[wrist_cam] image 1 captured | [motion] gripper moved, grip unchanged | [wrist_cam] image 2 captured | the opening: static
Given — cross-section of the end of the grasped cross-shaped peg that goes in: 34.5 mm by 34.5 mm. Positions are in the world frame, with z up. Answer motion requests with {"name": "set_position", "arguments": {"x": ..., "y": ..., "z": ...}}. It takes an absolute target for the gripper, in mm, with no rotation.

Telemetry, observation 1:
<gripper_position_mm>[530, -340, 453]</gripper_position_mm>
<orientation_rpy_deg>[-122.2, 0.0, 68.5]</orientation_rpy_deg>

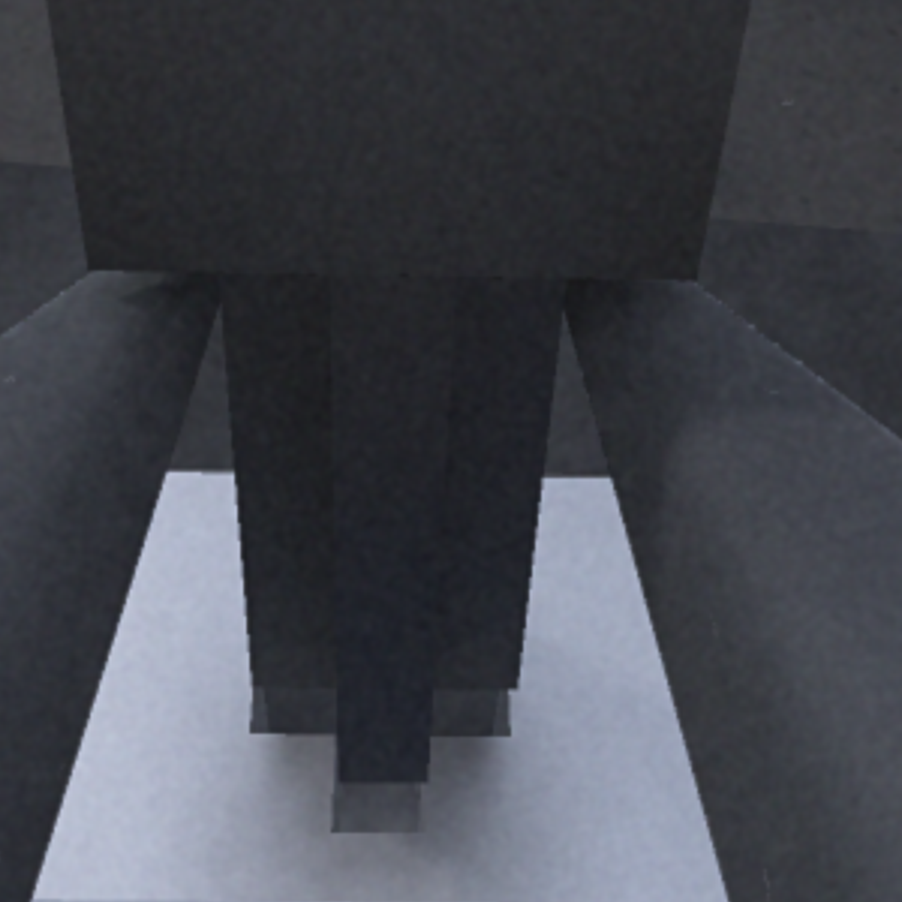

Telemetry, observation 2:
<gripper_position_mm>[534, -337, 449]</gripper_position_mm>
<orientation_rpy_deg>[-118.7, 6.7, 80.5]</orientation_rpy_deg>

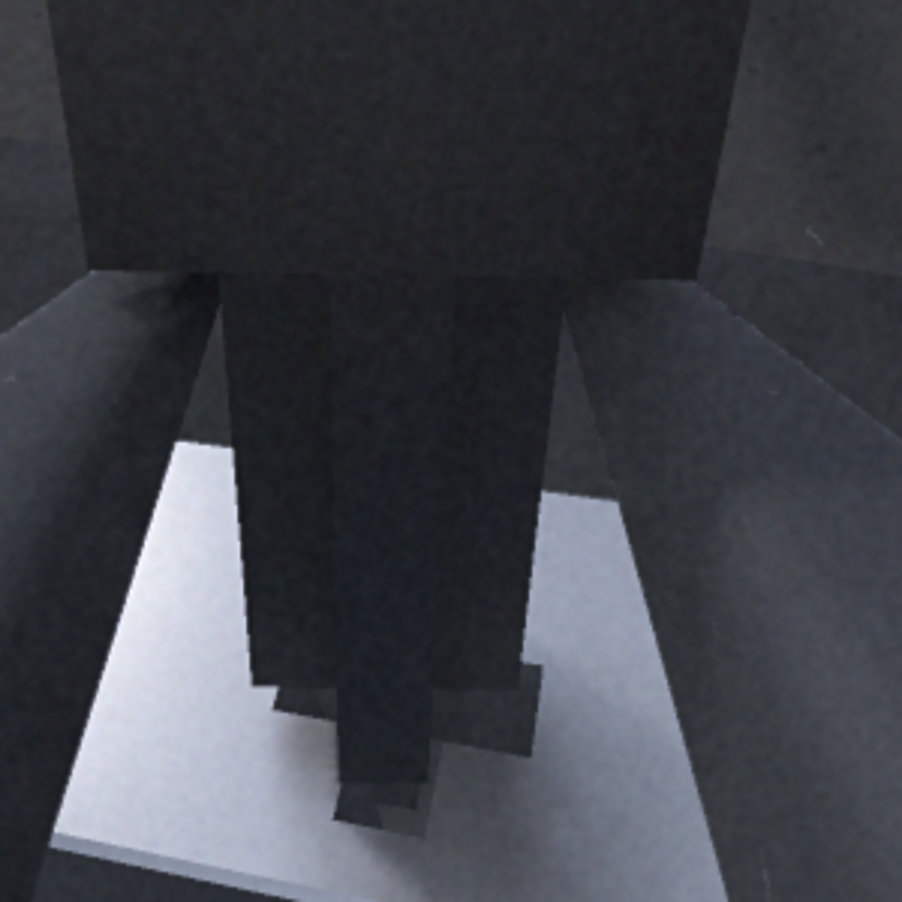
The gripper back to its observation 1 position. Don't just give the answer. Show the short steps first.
Now at [534, -337, 449]
Move by [-4, -3, 4]
x: 534 - 4 = 530
y: -337 - 3 = -340
z: 449 + 4 = 453
=> {"name": "set_position", "arguments": {"x": 530, "y": -340, "z": 453}}

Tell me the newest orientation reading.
[-118.7, 6.7, 80.5]

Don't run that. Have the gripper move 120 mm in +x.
{"name": "set_position", "arguments": {"x": 654, "y": -337, "z": 449}}
